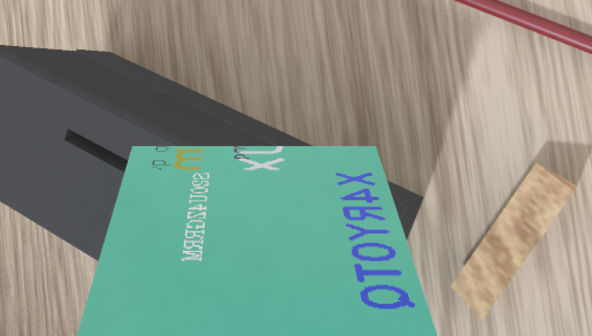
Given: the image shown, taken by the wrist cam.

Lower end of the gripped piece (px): [254, 147]
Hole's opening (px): [148, 178]
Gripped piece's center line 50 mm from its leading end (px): [256, 286]
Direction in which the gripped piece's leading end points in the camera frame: [0.00, -0.36, 0.93]
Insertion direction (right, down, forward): [0.43, 0.04, 0.90]
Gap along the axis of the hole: 11.7 mm
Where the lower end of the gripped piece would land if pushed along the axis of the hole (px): [275, 144]
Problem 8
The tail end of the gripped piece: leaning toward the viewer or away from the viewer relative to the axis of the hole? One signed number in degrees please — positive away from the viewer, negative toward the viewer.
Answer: -21
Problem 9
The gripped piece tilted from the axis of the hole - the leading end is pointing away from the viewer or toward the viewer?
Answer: Away
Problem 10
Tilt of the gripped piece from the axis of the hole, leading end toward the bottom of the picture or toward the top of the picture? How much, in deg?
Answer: Up, 27°
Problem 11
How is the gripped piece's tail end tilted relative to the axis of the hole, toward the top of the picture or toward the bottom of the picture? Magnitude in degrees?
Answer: Down, 27°
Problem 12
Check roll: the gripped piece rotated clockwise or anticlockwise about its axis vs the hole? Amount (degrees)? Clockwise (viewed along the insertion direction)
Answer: Anticlockwise, 17°
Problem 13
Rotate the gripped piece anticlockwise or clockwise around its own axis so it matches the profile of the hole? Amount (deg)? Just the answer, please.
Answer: Clockwise, 17°
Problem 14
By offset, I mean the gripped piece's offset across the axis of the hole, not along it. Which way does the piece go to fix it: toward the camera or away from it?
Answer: Away from the camera, 36.2 mm.
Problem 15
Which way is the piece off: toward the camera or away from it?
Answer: Toward the camera, 36.2 mm.
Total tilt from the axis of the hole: 34°
